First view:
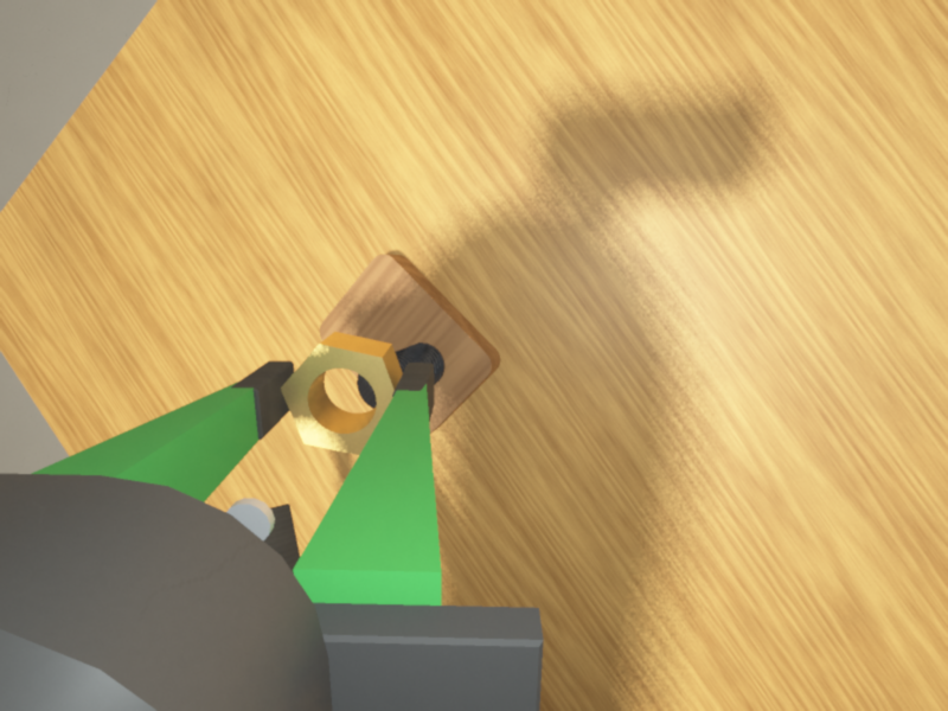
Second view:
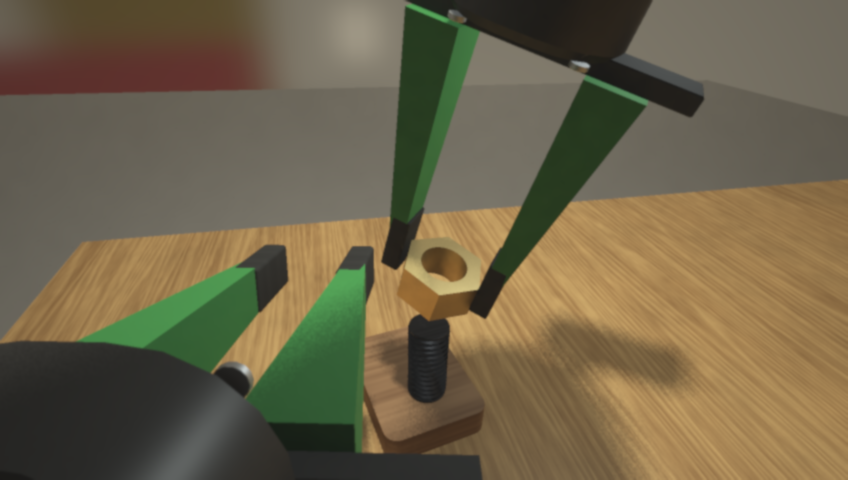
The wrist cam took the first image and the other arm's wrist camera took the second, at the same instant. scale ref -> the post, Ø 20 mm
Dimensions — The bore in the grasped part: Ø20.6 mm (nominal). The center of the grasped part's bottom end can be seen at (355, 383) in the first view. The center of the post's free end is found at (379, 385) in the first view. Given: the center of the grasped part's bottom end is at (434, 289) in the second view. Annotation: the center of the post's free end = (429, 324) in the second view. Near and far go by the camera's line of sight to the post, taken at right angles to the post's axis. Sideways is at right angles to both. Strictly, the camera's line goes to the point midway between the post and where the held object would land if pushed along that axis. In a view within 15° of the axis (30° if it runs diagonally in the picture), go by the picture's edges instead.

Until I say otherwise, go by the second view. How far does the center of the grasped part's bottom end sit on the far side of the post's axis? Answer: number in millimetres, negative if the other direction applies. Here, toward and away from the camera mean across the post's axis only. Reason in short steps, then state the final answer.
The second view: leading end at (434, 289), post at (429, 324)
The first view: leading end at (355, 383), post at (379, 385)
Let g be the gap along the axis, d the offset away from the second view's camera, and s the offset to the right in the second view
s ≈ 1.6 mm
In the second view it looks 15.6 mm out along the axis: 0.76 g + 0.65 d = 15.6
In the first view it looks -3.9 mm across the axis (down is positive): -1.0 d + 0.09 s = -3.9
Solving: g = 17.1 mm, d = 4.0 mm
Answer: 4.0

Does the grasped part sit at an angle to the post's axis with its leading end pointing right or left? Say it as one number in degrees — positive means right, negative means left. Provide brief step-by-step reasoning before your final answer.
Leading end at (434, 289)
10 mm back along its center line: (440, 274)
If it were straight, that would be at (435, 271)
The difference has a component of 5.1 px right
At about 2.28 px/mm, that's 5.1 / 2.28 = 2.2 mm
Its back end leans asin(2.2 / 10) = 13° that way, so its leading end points left
Answer: -13

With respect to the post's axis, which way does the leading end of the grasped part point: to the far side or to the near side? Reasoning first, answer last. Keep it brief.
If it were straight, the grasped part would be seen about 54° from end-on
It's seen about 44° from end-on
Its back end leans 54 - 44 = 10° to the near side, so its leading end points to the far side
Answer: Far side
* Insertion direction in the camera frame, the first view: [0.29, -0.16, 0.94]
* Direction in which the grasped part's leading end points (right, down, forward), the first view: [0.02, -0.26, 0.97]
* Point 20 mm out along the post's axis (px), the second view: (430, 289)
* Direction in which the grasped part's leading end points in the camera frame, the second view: [-0.24, 0.73, 0.65]
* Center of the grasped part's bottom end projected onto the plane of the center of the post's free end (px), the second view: (432, 319)
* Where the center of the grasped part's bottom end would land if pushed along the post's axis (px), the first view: (379, 373)

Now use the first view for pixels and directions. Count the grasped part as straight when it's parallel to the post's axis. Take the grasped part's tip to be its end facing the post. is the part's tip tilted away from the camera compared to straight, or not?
yes

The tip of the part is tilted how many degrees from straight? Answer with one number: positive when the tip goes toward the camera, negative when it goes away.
-12°
